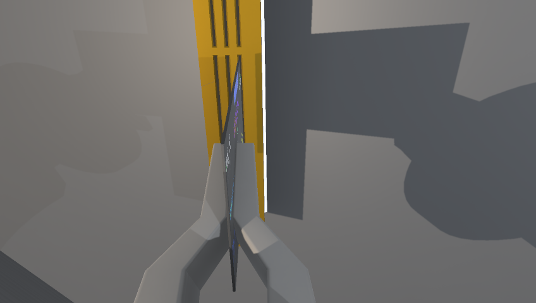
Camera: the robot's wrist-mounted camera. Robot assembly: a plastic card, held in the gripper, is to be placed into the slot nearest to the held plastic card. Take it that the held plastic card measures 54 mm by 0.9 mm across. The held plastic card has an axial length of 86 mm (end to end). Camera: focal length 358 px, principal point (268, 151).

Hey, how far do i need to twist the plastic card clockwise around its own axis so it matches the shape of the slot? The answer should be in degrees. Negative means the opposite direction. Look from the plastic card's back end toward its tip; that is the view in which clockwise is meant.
0.0

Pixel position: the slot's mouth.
(242, 108)

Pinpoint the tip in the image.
(241, 114)

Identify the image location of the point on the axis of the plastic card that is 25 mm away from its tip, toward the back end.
(238, 135)

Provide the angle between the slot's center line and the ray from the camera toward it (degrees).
21.6

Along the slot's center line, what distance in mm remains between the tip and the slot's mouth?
7.7 mm

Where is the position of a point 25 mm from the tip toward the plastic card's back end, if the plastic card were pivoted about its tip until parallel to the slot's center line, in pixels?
(238, 135)

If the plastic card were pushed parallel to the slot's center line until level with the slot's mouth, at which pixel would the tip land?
(242, 108)

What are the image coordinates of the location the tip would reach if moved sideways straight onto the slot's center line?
(241, 114)
